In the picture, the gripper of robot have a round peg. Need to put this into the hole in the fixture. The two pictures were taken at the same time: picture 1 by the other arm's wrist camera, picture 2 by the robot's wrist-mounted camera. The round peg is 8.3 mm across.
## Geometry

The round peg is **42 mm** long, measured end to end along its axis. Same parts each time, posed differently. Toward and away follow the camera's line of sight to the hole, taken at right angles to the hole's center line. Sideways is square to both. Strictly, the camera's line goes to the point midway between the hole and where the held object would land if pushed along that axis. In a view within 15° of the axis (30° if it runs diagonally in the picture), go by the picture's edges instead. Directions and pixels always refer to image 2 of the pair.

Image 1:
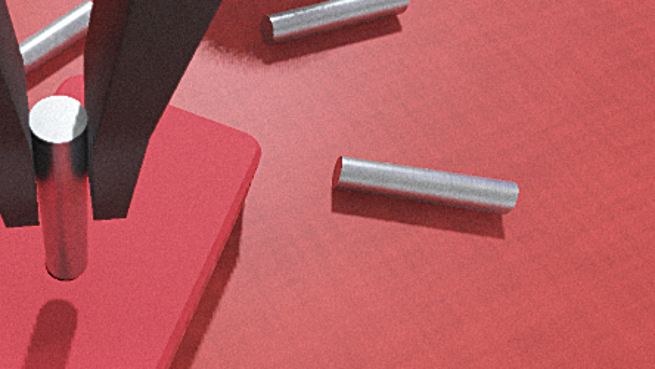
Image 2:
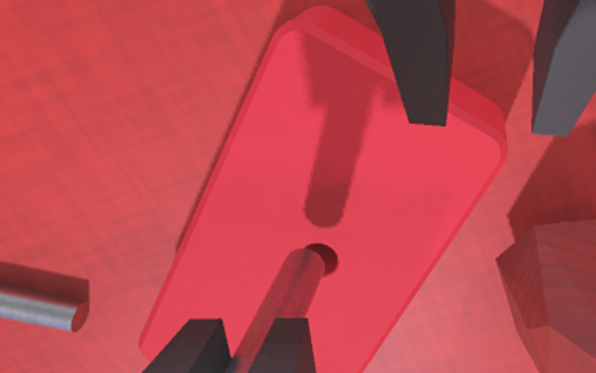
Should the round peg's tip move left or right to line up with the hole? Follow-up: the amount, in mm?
right, 2.2 mm

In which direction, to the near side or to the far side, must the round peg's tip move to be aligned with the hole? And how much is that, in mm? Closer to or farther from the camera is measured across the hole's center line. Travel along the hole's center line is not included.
far side, 3.6 mm
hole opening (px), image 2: (318, 260)
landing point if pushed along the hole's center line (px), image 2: (315, 243)

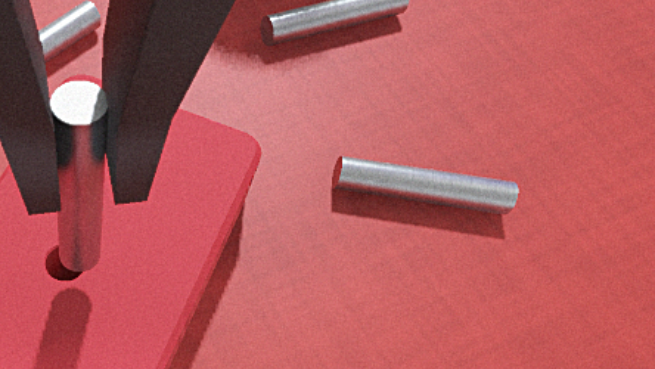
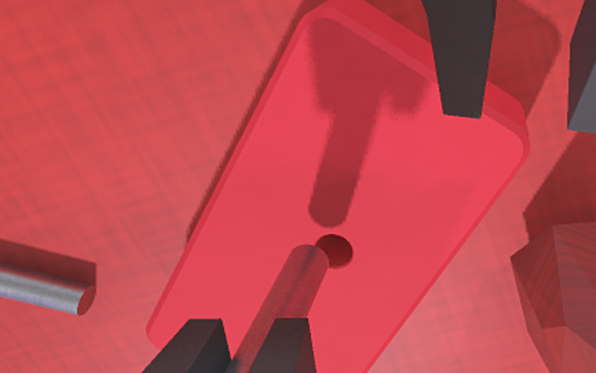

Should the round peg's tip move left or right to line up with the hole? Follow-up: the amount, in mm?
right, 3.8 mm

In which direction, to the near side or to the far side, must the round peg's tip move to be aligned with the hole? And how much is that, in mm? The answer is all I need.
far side, 1.1 mm
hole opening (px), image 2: (333, 251)
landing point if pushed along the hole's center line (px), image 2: (319, 240)

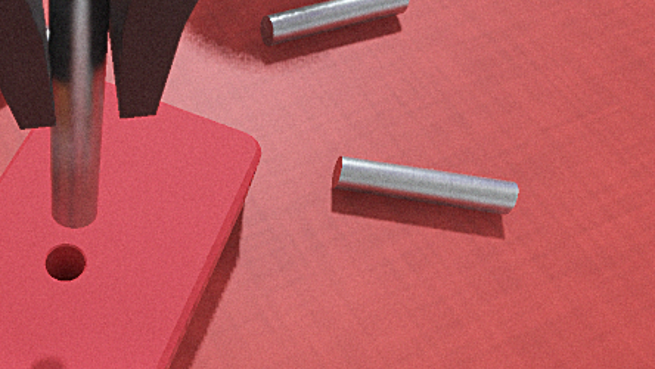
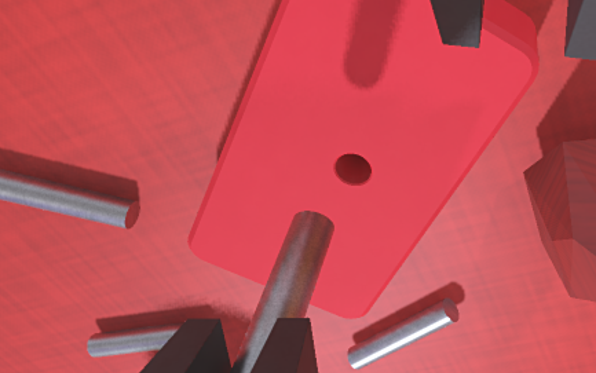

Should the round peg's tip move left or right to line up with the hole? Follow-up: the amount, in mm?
right, 3.1 mm

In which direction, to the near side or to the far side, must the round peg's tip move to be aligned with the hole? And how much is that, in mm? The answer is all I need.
far side, 1.5 mm
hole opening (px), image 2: (353, 169)
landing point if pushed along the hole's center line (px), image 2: (342, 159)
